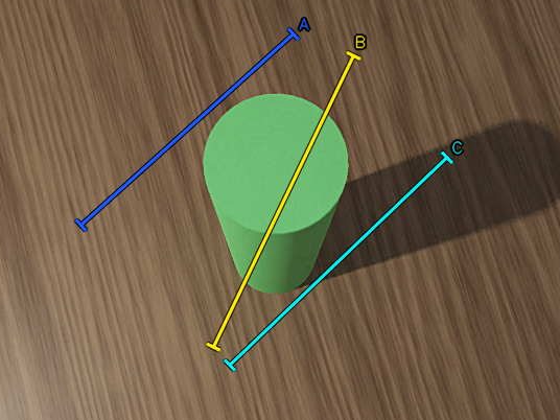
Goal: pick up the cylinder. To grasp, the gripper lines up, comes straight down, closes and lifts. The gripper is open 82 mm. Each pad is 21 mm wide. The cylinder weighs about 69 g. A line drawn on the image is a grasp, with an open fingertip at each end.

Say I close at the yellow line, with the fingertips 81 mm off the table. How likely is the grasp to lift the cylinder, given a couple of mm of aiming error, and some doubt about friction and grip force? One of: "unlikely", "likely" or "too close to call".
likely
